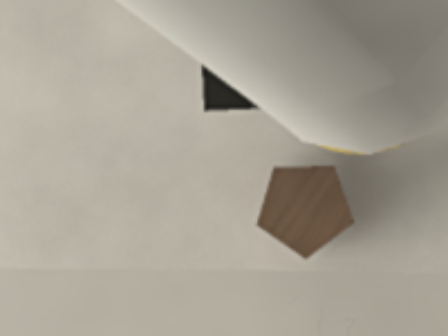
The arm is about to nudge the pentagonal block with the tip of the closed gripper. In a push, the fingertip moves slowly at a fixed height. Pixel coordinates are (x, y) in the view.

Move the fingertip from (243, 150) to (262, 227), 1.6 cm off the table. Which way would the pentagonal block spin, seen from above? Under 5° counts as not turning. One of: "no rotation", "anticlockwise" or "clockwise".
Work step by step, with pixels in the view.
In the view, it goes mostly down.
The center of mass is at (306, 207).
The push's line passes left of the center of mass.
Pushing down, left of the center of mass, turns it counterclockwise.
Answer: anticlockwise
